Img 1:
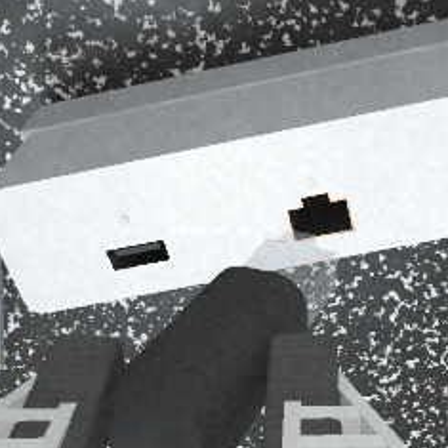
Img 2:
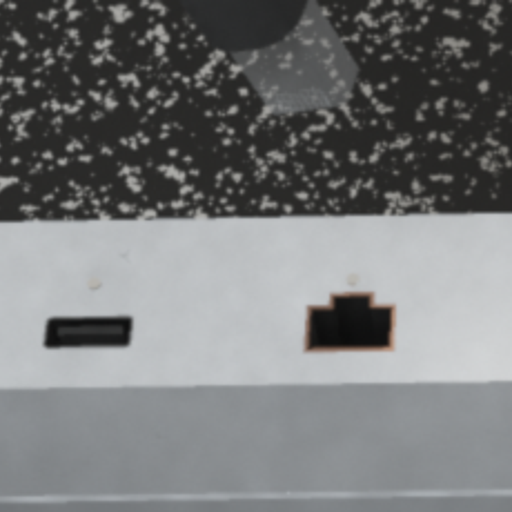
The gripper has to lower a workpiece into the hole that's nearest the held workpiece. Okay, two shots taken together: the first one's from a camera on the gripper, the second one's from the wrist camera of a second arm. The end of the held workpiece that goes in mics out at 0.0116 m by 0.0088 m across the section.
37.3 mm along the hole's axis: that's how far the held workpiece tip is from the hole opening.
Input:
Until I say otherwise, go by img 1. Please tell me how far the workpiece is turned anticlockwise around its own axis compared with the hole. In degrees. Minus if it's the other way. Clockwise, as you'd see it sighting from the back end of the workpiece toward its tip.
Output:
-12

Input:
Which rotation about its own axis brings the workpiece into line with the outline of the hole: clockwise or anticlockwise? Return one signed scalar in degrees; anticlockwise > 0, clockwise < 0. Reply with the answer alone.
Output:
12

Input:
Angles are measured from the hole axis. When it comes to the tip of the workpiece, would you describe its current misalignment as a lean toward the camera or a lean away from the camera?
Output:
Away

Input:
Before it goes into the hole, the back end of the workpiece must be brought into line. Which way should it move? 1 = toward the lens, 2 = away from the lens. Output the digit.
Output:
2

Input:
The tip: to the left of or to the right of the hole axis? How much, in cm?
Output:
Left, 0.32 cm

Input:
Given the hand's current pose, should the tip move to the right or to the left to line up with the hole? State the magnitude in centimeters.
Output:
Right, 0.32 cm

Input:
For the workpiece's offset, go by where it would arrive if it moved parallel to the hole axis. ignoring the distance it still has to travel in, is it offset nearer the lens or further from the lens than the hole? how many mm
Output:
nearer the lens, 12.3 mm

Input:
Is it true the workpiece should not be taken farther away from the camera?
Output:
No

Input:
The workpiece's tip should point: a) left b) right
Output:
a
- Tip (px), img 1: (302, 262)
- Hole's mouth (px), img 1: (320, 220)
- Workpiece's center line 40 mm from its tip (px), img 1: (171, 420)
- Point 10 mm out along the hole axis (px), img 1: (320, 244)
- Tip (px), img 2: (317, 93)
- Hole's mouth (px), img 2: (350, 328)
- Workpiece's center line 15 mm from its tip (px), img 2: (262, 12)
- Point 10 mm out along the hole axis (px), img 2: (341, 288)
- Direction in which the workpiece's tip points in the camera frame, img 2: [0.38, 0.52, 0.77]
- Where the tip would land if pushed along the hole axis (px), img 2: (350, 257)
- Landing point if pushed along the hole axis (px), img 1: (304, 164)

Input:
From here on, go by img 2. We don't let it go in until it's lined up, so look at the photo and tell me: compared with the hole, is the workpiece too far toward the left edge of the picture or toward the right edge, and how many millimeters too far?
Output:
Toward the right edge, 2.2 mm

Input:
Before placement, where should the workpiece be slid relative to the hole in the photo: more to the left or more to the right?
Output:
It should be slid more to the left.
